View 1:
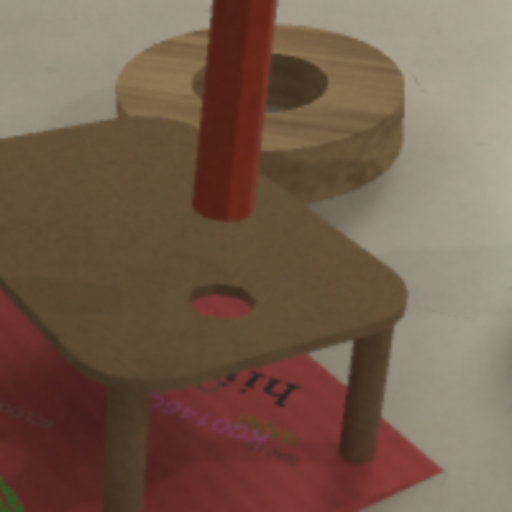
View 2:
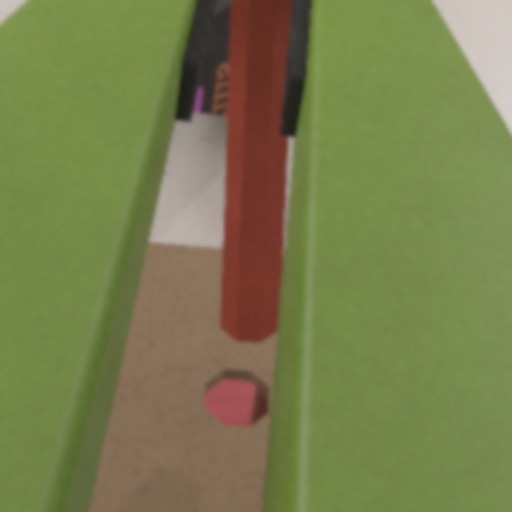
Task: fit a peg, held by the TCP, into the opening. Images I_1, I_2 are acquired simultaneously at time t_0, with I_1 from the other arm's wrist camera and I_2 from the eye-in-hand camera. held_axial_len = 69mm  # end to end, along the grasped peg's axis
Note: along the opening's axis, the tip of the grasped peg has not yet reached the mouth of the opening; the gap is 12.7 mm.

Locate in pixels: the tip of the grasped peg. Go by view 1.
[222, 212]
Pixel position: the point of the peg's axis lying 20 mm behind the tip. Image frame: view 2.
[256, 176]
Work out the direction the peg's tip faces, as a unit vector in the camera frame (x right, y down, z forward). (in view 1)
[-0.10, 0.94, 0.32]
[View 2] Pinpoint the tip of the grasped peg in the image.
[250, 323]
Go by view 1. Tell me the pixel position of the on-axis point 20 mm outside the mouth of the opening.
[235, 157]
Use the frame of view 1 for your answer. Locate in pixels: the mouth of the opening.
[222, 300]
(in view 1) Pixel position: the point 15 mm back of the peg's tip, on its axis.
[235, 94]
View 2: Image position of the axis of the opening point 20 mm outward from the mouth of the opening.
[258, 268]
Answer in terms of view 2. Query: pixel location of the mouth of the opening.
[237, 397]
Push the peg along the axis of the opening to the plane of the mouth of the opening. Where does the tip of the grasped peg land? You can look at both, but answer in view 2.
[237, 404]
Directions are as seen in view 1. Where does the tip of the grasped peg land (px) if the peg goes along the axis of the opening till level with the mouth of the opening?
[214, 302]
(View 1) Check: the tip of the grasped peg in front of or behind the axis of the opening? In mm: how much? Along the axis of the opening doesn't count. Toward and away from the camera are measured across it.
0.6 mm in front
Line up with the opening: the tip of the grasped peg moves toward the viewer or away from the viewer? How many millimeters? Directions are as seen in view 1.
0.6 mm away
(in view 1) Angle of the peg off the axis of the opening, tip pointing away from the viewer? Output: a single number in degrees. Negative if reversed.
-7.4
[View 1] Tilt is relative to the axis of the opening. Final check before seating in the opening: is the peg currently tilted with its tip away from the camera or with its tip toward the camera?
It is tilted with its tip 7.4° toward the camera.
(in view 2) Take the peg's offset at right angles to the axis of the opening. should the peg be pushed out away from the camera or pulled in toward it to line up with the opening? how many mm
pushed out away from the camera, 1.1 mm
